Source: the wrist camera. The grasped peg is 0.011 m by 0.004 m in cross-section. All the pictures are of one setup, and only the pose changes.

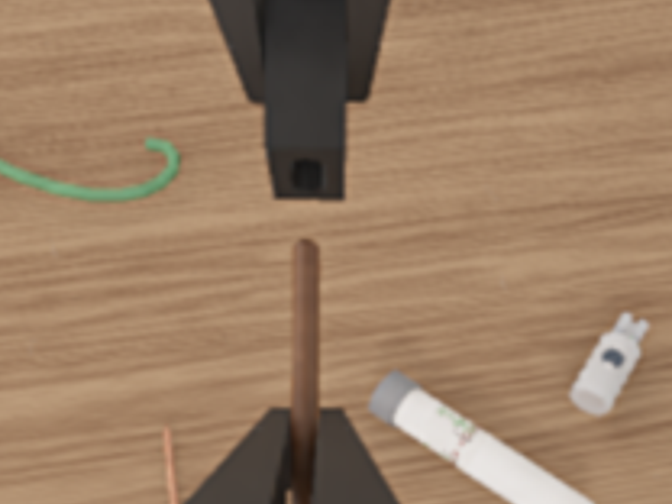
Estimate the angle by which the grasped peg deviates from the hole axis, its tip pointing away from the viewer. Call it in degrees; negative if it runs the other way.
0
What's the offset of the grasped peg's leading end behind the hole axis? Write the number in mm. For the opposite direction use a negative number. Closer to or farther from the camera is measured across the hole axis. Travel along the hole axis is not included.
0.0
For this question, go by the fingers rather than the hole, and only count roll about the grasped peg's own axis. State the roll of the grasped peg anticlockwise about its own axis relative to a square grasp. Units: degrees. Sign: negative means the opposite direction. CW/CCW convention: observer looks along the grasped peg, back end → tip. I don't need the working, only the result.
0
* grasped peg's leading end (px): [307, 250]
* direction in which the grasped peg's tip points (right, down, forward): [0.00, -0.99, 0.16]

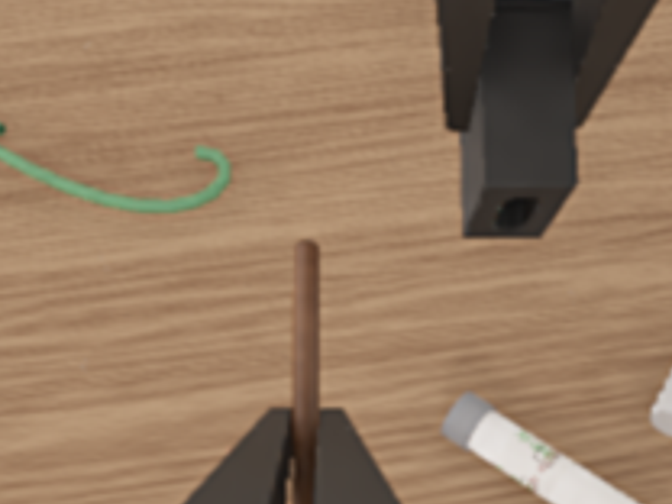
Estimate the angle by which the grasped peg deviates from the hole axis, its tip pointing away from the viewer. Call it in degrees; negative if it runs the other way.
0
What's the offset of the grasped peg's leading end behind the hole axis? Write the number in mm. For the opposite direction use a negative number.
11.3
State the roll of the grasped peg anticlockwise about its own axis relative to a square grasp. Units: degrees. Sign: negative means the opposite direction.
-2
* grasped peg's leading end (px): [307, 250]
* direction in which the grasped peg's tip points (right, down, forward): [0.00, -0.99, 0.16]

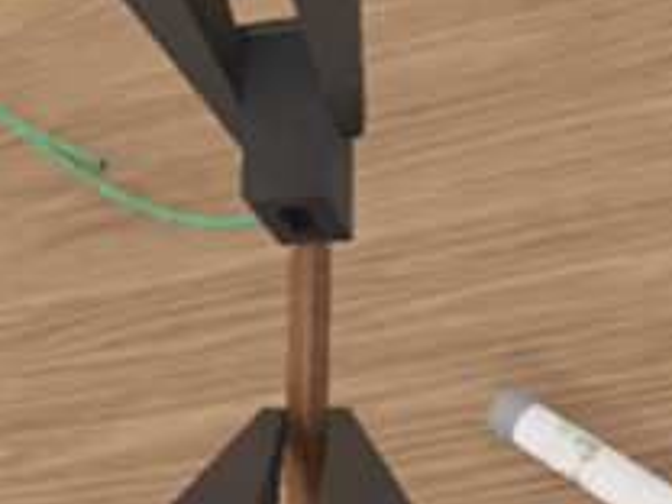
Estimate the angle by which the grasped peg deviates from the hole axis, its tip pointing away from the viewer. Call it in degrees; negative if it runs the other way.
-14
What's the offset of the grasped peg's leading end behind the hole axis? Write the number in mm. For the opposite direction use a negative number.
-1.2
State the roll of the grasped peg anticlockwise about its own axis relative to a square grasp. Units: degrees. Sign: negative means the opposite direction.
-21
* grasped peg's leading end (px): [309, 246]
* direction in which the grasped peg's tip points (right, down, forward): [0.03, -1.00, -0.08]

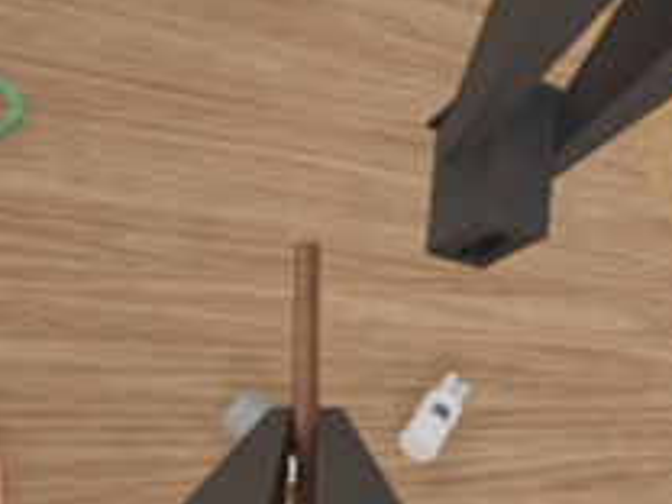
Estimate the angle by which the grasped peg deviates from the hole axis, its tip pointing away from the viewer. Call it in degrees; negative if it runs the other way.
-2
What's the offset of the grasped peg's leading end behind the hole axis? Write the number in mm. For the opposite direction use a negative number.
-11.0
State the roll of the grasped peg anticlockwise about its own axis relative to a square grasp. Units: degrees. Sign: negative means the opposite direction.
-2
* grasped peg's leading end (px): [307, 250]
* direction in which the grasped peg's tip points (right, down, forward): [0.00, -0.99, 0.16]

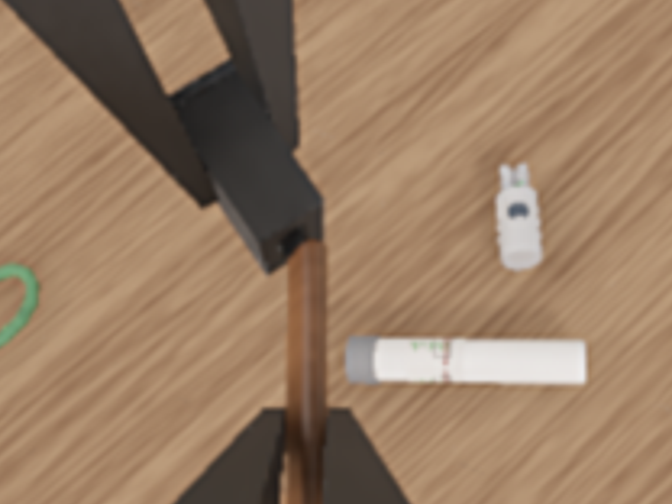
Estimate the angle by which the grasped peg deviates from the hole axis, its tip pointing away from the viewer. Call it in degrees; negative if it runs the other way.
9
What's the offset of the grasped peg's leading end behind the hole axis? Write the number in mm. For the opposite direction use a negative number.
-5.3
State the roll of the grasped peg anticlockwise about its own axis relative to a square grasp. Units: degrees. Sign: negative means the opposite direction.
-19
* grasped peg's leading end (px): [307, 250]
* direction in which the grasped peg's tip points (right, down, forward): [0.00, -0.99, 0.16]

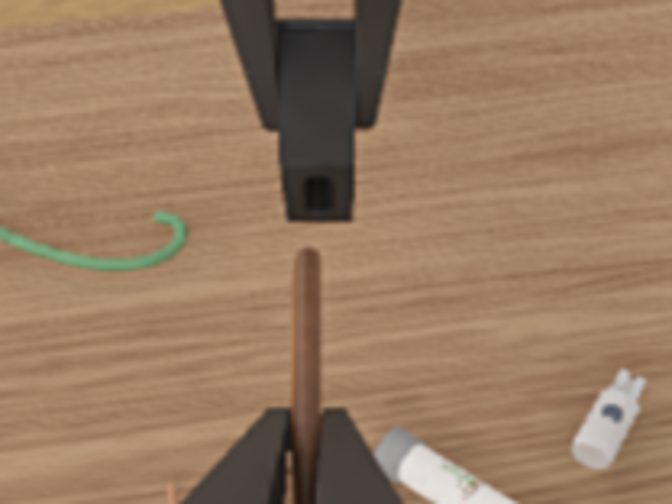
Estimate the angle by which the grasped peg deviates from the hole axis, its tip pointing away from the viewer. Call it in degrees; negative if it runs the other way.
8
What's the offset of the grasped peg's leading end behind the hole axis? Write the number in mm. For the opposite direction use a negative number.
-0.1
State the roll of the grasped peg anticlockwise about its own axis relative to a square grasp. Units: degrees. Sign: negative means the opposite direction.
-7
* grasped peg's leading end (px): [306, 264]
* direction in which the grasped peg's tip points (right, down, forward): [-0.02, -0.92, 0.40]
